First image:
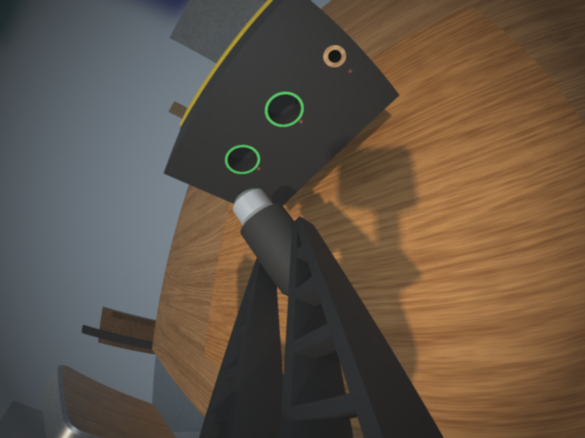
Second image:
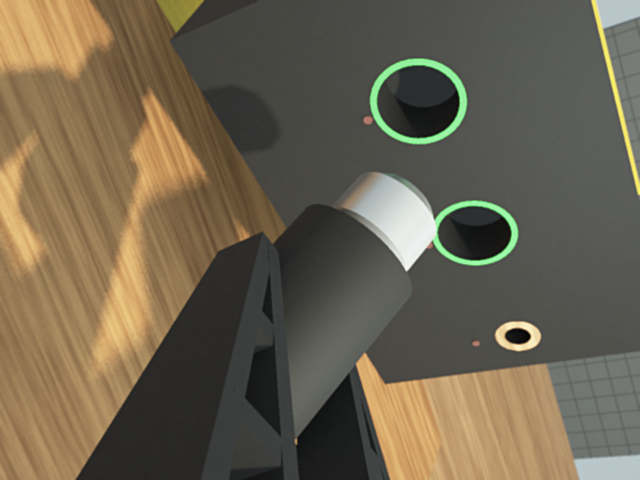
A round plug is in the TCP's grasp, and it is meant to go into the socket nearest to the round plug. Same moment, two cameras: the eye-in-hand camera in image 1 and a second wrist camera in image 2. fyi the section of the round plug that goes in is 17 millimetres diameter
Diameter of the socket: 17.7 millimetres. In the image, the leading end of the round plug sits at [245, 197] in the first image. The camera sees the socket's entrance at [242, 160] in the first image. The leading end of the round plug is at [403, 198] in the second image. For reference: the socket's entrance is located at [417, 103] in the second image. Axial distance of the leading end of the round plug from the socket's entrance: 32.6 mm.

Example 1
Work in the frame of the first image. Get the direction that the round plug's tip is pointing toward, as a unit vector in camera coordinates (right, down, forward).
[-0.59, -0.77, 0.25]

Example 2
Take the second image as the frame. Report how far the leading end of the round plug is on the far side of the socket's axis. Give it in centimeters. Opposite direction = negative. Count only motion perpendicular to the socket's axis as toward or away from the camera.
0.08

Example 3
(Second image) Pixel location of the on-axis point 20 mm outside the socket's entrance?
[408, 155]

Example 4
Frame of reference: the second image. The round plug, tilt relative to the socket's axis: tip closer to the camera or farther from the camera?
closer

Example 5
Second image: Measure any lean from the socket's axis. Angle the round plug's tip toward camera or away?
away

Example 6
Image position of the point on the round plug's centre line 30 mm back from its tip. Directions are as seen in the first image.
[281, 247]

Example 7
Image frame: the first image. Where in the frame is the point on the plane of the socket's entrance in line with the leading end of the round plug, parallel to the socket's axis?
[243, 158]

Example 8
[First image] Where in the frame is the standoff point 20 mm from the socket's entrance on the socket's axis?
[243, 181]

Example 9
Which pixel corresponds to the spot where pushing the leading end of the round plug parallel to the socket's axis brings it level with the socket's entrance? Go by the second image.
[419, 106]

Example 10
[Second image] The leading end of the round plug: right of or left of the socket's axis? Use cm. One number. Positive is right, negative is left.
0.04

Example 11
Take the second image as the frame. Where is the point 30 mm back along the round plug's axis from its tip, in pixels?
[295, 323]

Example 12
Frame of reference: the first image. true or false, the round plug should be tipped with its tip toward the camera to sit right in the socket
false

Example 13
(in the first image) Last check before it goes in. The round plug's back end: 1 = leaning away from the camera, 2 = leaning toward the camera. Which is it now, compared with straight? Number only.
1
